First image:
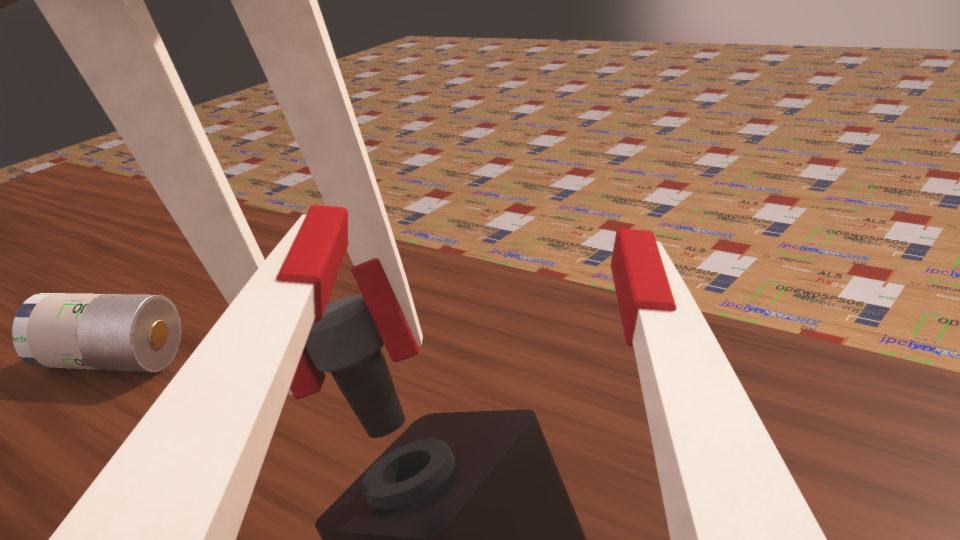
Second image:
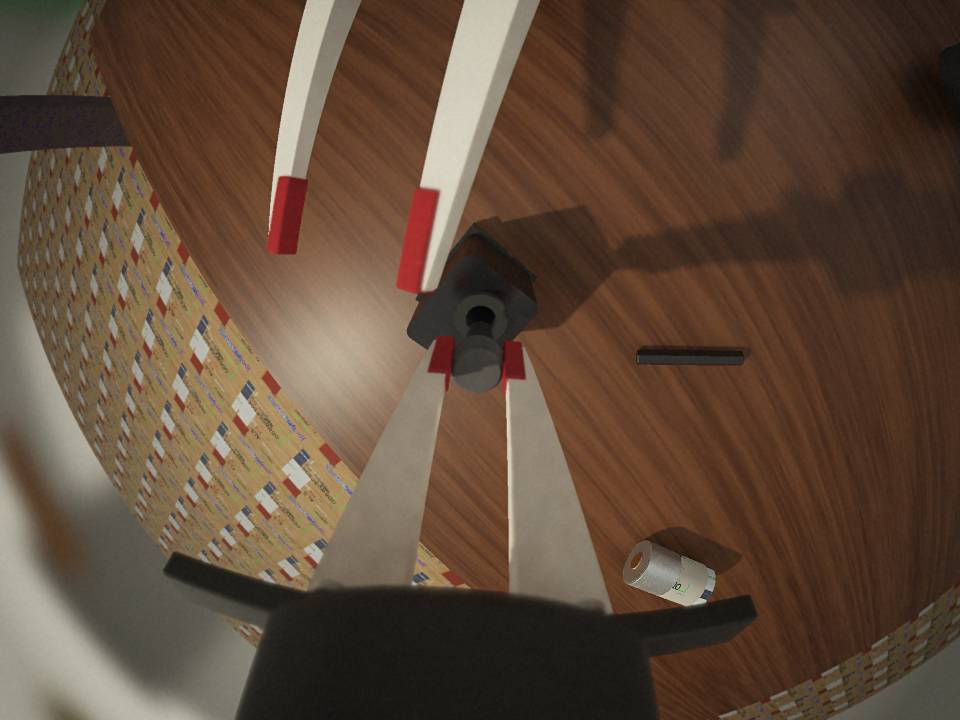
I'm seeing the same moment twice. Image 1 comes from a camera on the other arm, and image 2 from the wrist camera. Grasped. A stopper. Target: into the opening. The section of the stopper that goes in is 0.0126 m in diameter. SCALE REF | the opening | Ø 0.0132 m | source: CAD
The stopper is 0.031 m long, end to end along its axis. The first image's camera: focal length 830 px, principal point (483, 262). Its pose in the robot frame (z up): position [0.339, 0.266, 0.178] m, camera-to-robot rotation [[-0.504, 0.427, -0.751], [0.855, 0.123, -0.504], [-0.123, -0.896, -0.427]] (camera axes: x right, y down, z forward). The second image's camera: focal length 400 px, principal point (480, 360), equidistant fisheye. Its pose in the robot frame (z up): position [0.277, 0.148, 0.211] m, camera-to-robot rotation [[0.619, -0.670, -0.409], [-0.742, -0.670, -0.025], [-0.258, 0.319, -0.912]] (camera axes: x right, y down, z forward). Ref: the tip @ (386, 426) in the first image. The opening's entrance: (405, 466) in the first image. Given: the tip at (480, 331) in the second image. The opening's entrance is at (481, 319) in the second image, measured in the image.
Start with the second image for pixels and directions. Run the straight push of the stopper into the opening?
Yes. It's lined up and straight, so push it straight in.
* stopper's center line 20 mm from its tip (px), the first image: (352, 353)
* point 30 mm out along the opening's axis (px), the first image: (355, 359)
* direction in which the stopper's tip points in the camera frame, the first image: [0.36, 0.89, 0.26]
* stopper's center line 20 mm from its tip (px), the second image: (478, 356)
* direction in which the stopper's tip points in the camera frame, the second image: [0.03, -0.50, 0.87]
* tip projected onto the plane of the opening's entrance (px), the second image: (481, 320)
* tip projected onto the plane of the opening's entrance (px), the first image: (405, 466)
